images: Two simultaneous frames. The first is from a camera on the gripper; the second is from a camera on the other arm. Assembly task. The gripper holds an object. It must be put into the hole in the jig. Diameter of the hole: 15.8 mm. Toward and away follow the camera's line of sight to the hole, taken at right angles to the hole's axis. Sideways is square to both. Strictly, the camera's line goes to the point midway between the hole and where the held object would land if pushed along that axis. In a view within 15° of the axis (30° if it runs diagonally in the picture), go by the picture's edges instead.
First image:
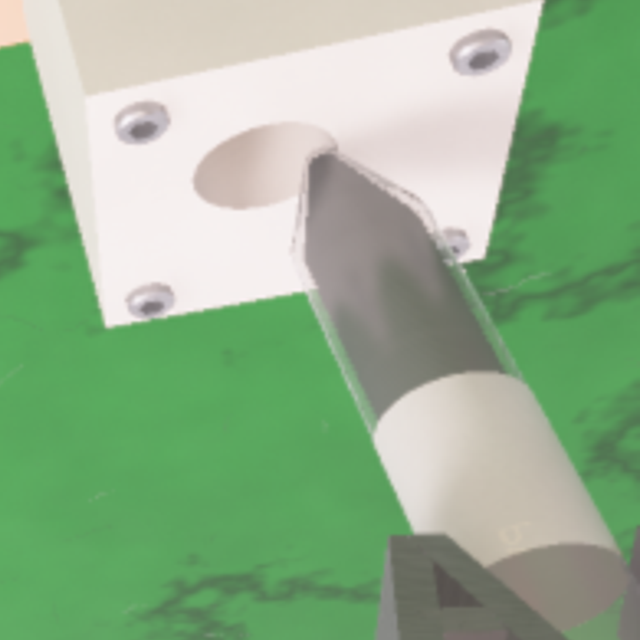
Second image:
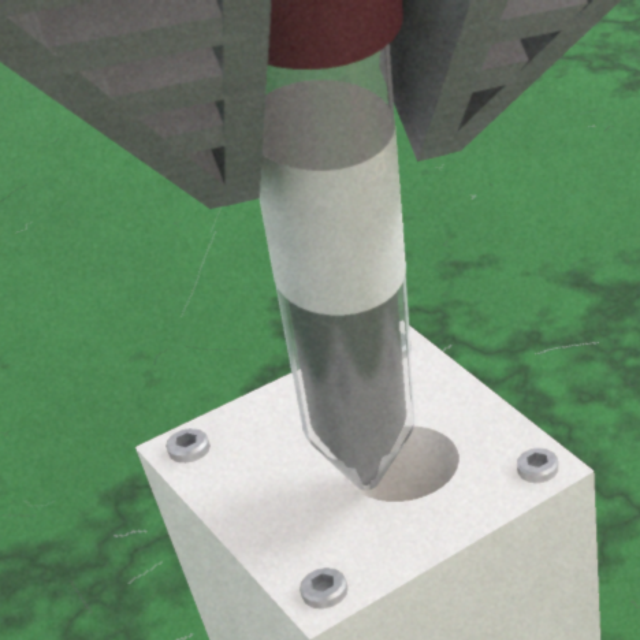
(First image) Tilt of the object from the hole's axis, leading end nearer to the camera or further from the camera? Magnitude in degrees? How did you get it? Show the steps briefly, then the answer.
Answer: If it were straight, the object would be seen about 56° from end-on
It's seen about 46° from end-on
Its tail end leans 56 - 46 = 10° nearer to the camera, so its leading end points further from the camera
Final answer: further, 10 degrees
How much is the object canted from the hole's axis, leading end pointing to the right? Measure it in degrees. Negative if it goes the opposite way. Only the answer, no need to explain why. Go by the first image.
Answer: -4
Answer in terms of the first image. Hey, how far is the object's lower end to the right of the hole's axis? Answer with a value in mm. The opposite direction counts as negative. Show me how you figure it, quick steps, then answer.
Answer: Leading end at (321, 159), hole at (264, 167)
Gap along the axis ≈ 0.5 mm
Pushed straight in, it lands at (319, 155)
Its miss has a component of 55.9 px to the right
Scale that way ≈ 9.6 px/mm
Offset = 55.9 / 9.6 = 5.8 mm
Final answer: 5.8
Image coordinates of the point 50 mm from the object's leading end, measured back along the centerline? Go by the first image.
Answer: (501, 517)
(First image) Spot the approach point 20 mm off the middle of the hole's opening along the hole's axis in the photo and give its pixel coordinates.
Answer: (316, 314)
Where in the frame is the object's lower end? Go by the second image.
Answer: (366, 479)
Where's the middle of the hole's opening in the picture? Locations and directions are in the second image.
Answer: (402, 462)
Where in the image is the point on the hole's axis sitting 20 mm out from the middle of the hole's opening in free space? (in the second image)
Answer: (381, 347)
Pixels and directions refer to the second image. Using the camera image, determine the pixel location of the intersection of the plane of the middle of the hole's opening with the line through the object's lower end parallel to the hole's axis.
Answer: (367, 482)
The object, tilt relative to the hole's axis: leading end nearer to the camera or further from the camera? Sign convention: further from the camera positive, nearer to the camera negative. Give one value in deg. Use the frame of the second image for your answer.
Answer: 10
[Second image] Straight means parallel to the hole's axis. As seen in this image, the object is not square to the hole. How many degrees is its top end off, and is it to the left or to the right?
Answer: 3 degrees, to the right
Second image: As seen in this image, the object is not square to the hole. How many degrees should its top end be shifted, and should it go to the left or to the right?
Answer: 3 degrees, to the left
